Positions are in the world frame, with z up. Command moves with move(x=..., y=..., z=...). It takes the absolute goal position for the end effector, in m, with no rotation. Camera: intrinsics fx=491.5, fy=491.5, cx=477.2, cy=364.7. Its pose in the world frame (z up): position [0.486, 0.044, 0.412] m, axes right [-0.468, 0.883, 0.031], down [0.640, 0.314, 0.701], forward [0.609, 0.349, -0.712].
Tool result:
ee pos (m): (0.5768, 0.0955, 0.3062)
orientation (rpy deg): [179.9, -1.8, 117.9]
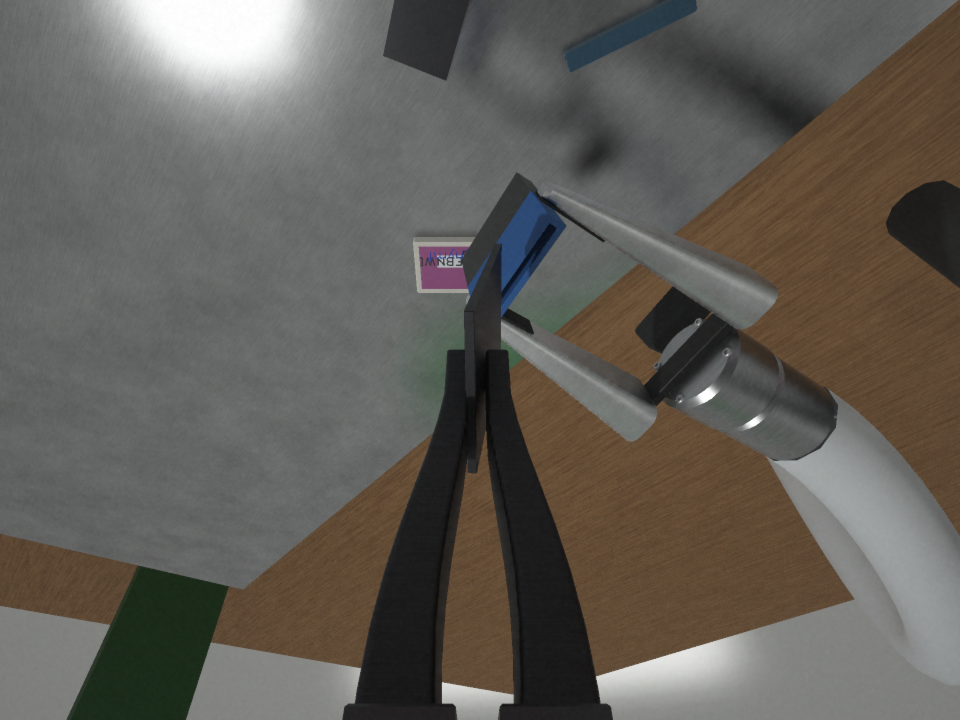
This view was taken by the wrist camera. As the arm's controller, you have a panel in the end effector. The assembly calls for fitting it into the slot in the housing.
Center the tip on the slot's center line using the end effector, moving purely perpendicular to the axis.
move(x=0.5672, y=0.1028, z=0.3043)
